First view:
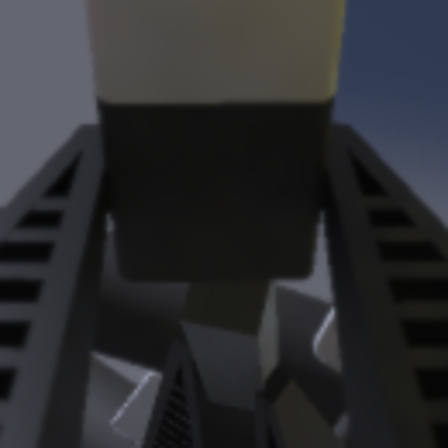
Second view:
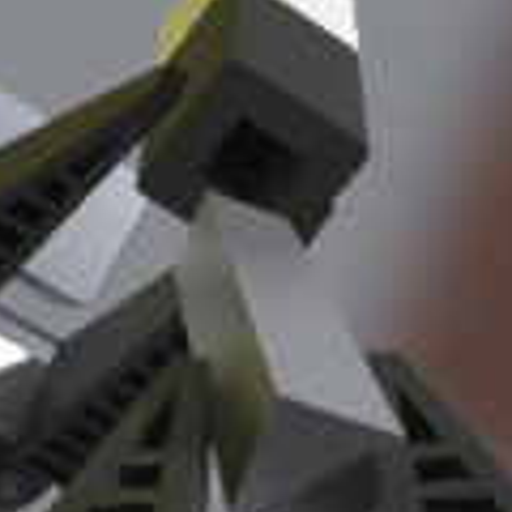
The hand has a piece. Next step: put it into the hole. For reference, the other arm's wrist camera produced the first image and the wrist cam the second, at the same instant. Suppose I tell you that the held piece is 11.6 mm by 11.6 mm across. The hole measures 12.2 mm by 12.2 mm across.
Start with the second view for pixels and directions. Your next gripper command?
Swing the piece's tail end 6° left and 14° away from the camera, pivoting on its leading end. Turn it 13° clockwise, as seen from its tail end. Shift the piece 2.4 mm right. Then guide it straight in.

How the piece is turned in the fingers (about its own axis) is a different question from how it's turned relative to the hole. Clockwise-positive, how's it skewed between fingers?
+23°

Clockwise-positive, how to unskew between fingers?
-23°
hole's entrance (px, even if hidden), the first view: [215, 197]
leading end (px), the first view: [227, 290]
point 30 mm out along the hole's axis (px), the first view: [215, 303]
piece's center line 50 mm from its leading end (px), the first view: [238, 352]
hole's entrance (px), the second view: [251, 169]
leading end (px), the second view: [231, 245]
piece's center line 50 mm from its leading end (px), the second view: [273, 361]
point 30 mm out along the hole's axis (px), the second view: [248, 270]
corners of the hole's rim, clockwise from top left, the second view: [241, 114], [311, 160], [262, 221], [192, 178]
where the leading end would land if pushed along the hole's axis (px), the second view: [234, 171]
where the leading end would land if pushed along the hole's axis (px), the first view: [229, 208]

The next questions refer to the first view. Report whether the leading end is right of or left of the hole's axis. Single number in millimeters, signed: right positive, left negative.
1.8

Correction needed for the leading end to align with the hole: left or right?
left
